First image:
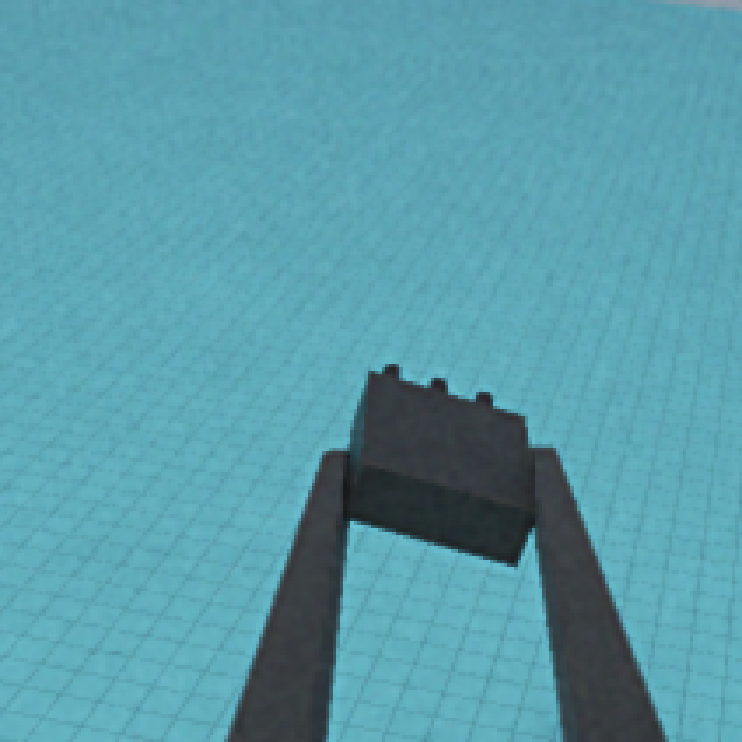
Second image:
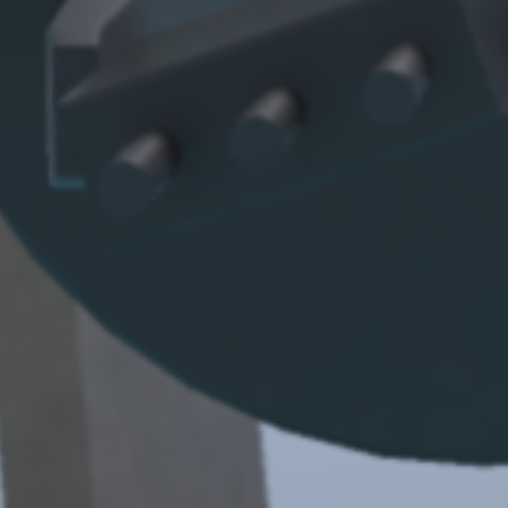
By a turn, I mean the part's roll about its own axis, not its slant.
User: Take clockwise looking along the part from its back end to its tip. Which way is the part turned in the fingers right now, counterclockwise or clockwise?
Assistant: clockwise
